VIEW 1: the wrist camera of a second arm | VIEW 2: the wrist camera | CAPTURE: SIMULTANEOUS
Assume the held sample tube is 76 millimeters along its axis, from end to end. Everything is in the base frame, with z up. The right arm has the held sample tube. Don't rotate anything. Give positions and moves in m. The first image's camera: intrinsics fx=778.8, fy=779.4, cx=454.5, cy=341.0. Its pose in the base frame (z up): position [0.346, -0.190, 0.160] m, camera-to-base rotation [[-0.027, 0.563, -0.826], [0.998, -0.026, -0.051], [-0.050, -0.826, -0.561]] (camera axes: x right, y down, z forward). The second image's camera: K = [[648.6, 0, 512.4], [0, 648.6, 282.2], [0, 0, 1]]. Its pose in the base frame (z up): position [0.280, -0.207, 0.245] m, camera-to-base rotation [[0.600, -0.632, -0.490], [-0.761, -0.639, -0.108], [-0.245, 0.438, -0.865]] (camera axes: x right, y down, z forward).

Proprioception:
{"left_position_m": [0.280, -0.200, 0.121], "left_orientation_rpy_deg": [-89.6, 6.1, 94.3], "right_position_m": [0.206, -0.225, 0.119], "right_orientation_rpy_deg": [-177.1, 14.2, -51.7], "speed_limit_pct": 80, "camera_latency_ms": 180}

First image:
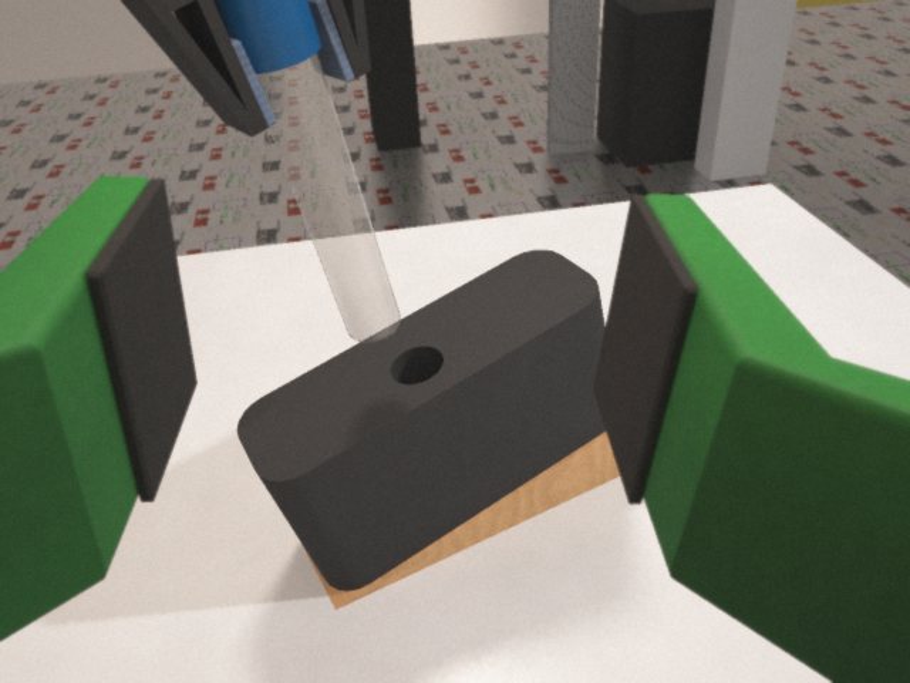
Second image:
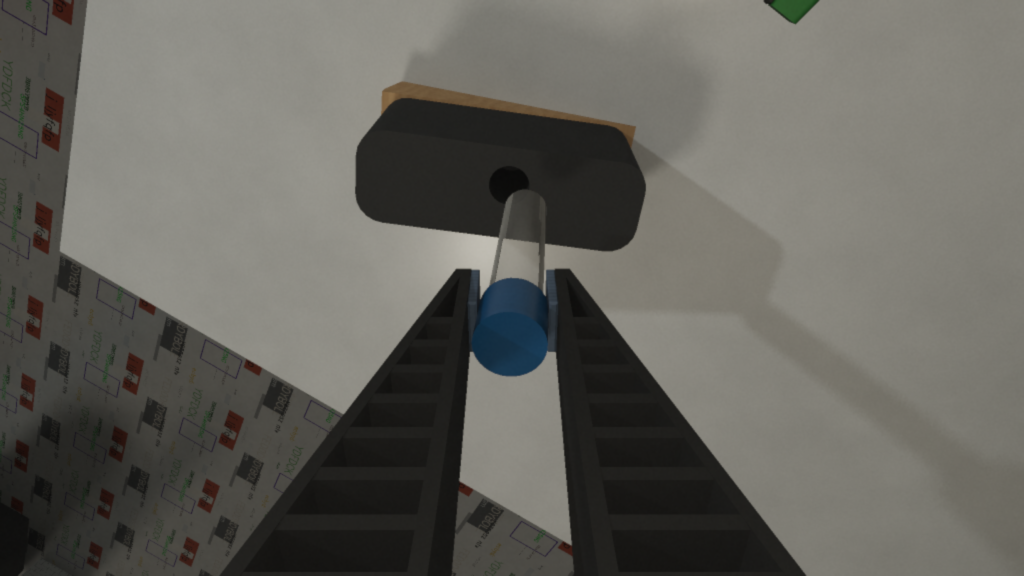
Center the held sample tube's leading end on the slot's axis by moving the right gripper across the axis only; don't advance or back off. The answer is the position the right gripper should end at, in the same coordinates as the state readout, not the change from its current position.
[0.204, -0.220, 0.120]

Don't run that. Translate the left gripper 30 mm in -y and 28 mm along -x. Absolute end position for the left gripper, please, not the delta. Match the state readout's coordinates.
[0.252, -0.230, 0.121]
